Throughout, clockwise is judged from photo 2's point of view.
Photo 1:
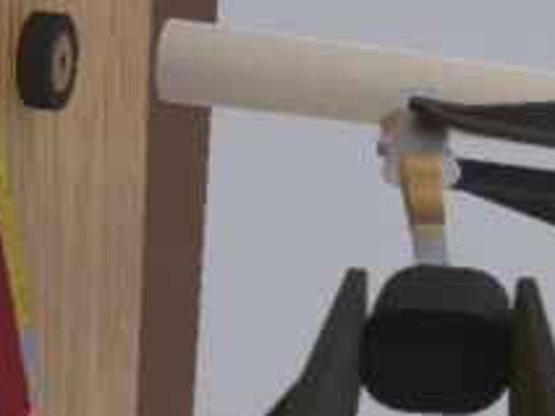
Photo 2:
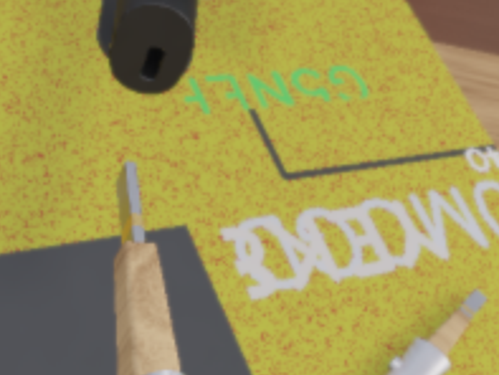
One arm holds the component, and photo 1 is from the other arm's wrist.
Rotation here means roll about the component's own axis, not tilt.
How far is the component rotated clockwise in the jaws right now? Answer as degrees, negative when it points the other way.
18

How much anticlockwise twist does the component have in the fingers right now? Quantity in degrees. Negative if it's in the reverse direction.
-18
